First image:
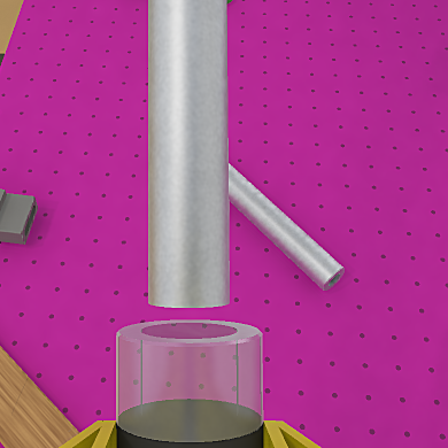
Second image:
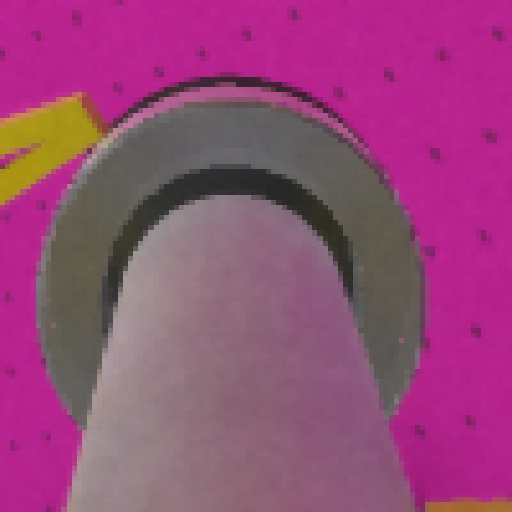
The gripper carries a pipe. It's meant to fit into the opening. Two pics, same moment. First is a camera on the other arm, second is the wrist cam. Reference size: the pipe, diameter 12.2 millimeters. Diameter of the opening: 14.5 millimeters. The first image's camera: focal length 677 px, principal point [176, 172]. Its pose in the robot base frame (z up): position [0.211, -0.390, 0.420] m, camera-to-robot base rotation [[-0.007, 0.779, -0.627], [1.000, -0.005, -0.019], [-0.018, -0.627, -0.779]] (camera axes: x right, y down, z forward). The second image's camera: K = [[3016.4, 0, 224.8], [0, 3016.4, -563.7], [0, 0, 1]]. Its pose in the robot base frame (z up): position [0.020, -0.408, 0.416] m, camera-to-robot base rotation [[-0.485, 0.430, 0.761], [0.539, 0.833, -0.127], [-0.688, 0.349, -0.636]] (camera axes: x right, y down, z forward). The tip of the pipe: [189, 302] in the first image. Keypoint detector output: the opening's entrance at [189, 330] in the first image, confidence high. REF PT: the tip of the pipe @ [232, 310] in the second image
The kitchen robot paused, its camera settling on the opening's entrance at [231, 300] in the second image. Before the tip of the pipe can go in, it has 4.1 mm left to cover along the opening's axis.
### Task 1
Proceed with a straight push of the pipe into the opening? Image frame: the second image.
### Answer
Yes. It's lined up and straight, so push it straight in.
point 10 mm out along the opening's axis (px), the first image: [188, 262]
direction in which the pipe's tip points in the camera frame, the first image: [0.00, 1.00, -0.07]
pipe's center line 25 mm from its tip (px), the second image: [234, 383]
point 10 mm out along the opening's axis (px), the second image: [232, 325]
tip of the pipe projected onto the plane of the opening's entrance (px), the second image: [231, 300]
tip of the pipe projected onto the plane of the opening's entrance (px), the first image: [189, 330]
